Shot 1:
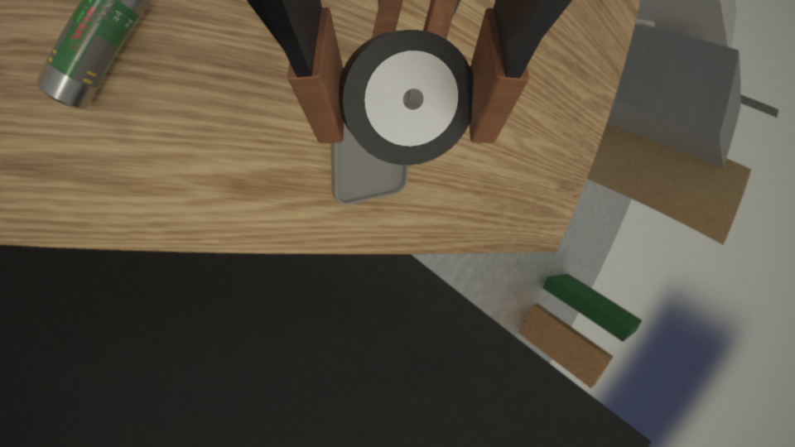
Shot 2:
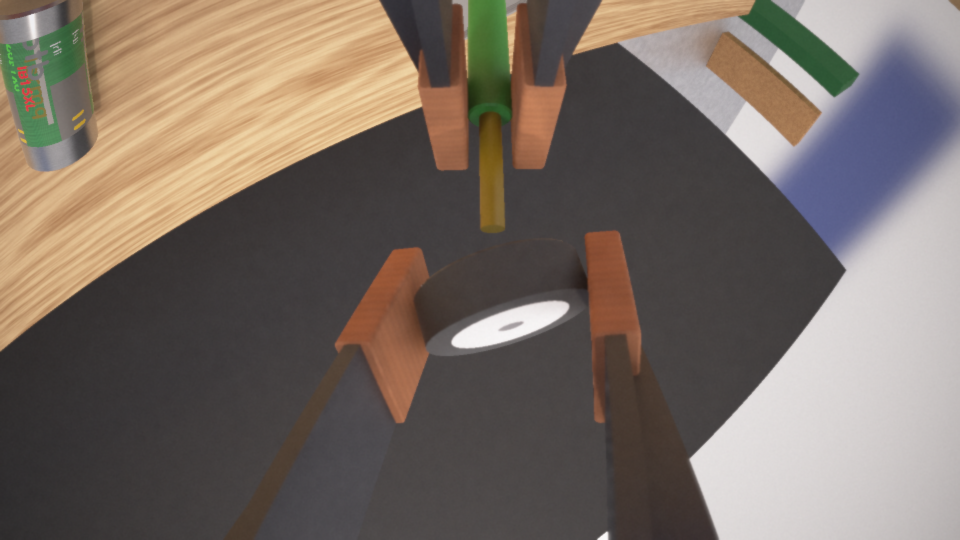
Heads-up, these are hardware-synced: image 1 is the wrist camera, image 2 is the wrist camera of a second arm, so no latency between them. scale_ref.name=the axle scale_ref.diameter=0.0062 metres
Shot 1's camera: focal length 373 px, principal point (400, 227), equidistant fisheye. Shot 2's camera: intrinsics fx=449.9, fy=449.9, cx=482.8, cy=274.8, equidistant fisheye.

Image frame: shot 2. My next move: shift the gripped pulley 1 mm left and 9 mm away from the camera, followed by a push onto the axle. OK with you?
Not yet. That move goes the wrong way. Swing the gripped pulley's rear end 15.9 deg left and 7.1 deg away from the camera, pivoting on its leading end. Move the gripped pulley 1 mm left and 9 mm towards the camera. Then slide it straight on.
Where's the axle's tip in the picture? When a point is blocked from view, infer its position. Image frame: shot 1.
(404, 64)
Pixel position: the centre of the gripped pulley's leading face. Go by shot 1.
(401, 93)
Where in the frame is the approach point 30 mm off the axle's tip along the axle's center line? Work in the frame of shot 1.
(405, 76)
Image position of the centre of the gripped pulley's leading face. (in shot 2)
(495, 279)
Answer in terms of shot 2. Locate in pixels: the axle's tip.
(492, 229)
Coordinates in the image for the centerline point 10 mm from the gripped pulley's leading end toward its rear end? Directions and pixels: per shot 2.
(507, 314)
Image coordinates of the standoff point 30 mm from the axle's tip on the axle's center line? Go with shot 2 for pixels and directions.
(495, 349)
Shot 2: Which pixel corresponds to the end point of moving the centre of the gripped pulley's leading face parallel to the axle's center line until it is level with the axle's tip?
(495, 240)
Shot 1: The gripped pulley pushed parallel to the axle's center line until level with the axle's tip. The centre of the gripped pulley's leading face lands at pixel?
(400, 87)
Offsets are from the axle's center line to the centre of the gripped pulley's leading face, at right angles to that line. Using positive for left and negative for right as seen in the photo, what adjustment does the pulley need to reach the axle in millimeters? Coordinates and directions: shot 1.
-1 mm
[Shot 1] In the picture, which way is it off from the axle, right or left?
left
